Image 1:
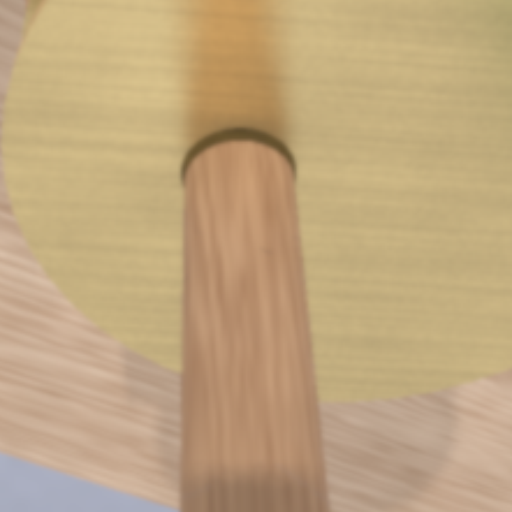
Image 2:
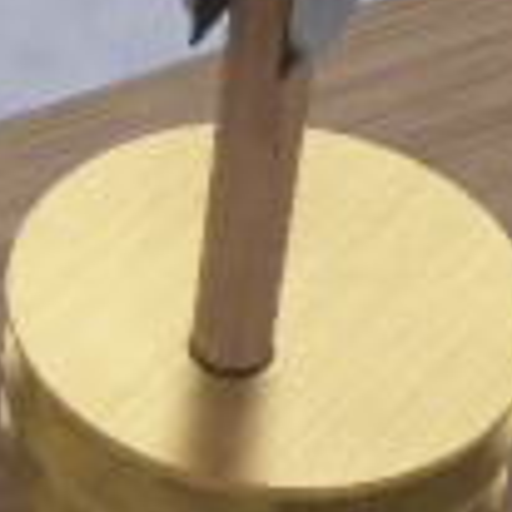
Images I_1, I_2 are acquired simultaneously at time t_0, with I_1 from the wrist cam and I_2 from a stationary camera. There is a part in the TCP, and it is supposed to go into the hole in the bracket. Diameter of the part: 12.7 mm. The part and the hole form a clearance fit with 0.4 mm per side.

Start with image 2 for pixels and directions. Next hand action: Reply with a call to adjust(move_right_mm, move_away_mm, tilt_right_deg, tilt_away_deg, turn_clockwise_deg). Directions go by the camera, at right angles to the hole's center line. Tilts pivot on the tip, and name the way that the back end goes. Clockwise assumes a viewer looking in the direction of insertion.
adjust(0.0, 0.0, 0, 0, 0)
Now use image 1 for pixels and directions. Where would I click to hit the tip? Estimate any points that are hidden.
[238, 177]
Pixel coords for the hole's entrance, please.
[238, 173]
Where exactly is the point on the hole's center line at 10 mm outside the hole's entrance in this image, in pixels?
[241, 233]
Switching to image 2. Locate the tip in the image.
[231, 345]
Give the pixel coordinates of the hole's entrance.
[230, 348]
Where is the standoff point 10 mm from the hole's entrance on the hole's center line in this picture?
[237, 301]
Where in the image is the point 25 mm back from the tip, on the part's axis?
[247, 226]
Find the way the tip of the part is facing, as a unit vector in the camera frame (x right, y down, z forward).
[0.01, 0.72, 0.69]
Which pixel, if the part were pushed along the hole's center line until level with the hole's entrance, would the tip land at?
[230, 348]
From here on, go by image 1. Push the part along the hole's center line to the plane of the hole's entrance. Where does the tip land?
[238, 173]
